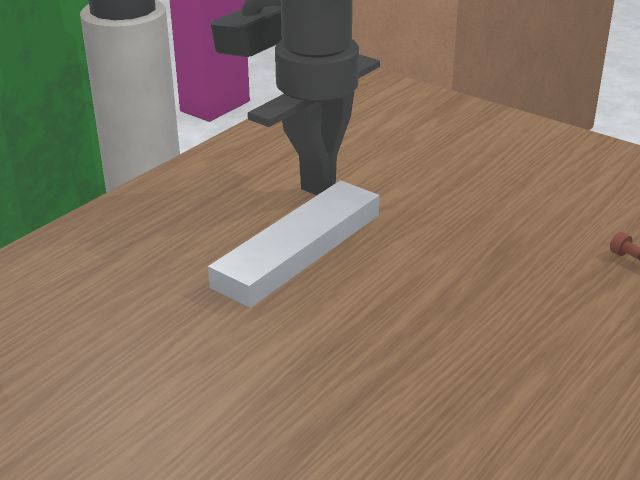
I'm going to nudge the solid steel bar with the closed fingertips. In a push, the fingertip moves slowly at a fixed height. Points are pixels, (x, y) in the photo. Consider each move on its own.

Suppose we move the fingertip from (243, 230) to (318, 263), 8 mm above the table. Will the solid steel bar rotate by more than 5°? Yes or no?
Yes

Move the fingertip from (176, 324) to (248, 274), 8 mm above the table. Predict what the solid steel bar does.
It slides along with almost no turn.

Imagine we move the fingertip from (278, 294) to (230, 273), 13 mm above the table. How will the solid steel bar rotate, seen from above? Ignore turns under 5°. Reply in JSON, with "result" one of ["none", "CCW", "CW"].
{"result": "CW"}

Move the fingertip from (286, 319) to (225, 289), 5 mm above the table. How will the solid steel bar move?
It slides, and turns clockwise by about 20° (seen from above).

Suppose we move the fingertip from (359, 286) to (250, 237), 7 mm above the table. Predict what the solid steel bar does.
It slides, and turns clockwise by about 45° (seen from above).

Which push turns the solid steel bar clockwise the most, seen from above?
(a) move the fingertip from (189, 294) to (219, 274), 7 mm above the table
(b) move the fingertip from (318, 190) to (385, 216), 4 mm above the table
(b)

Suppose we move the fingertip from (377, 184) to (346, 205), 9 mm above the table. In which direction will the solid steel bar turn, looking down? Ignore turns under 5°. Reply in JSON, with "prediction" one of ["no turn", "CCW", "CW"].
{"prediction": "no turn"}

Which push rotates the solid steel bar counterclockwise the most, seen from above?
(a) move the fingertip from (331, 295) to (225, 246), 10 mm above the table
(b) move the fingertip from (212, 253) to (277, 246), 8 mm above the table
(b)

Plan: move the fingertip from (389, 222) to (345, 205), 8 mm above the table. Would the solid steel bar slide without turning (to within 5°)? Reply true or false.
false

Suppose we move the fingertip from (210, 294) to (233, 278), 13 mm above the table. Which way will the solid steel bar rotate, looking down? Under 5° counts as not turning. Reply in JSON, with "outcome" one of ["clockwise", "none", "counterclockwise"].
{"outcome": "none"}

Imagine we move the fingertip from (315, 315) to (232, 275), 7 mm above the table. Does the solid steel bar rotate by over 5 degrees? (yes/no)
yes
